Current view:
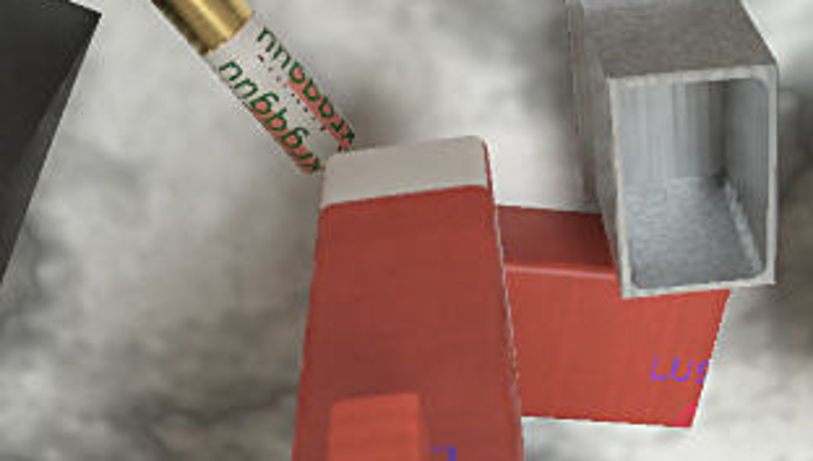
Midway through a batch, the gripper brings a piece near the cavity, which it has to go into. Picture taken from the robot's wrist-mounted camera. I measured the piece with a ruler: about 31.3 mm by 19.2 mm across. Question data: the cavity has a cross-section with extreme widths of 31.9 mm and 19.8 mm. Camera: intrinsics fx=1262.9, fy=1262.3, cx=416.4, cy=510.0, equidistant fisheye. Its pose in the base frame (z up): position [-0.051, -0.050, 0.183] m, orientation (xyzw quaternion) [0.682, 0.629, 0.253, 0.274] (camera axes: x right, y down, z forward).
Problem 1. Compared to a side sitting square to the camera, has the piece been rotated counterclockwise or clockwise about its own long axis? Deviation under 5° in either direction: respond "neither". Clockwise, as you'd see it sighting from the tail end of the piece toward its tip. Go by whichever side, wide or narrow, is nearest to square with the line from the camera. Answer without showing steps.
Counterclockwise
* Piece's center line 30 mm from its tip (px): (424, 408)
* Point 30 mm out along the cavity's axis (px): (742, 314)

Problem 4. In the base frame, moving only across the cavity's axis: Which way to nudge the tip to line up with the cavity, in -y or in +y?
+y
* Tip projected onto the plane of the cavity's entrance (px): (422, 189)
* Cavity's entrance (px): (697, 187)

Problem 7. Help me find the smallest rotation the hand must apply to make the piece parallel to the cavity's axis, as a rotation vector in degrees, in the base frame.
[0, 0, 0]
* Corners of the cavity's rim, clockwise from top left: (617, 89), (768, 75), (767, 277), (631, 291)
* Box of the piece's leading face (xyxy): [322, 132, 514, 363]
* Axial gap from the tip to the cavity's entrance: 16 mm
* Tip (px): (423, 254)
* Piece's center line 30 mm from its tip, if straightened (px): (424, 408)

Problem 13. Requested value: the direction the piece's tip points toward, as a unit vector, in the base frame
[0.00, 0.00, -1.00]
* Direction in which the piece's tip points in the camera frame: [0.00, -0.69, 0.72]

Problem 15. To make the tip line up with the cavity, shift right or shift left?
Right

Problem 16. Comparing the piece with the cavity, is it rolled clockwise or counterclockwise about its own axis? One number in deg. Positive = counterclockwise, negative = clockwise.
0.0
